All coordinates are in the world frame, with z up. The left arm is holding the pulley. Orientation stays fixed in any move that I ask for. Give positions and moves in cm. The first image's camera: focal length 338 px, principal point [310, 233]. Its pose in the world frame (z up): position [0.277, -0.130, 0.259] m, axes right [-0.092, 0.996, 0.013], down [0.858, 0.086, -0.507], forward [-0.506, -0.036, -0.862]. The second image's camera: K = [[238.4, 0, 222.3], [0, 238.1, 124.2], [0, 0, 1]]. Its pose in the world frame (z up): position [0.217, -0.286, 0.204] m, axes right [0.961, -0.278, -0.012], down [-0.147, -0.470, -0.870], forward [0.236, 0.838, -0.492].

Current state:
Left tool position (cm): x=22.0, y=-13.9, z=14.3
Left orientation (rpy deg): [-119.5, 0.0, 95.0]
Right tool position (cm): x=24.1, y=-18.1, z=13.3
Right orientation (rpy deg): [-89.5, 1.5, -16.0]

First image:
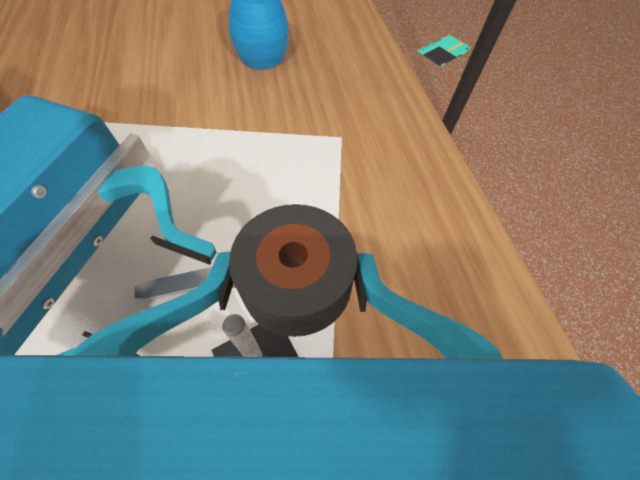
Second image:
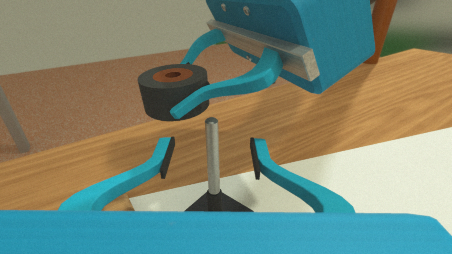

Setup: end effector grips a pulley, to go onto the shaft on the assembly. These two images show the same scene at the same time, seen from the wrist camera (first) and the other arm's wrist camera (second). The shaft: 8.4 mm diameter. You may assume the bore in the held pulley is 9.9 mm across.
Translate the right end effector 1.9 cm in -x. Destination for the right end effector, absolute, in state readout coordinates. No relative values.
x=22.2, y=-18.1, z=13.3
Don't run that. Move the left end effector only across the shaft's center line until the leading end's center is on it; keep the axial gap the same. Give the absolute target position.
x=23.8, y=-16.1, z=14.3
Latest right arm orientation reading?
[-89.5, 1.5, -16.0]
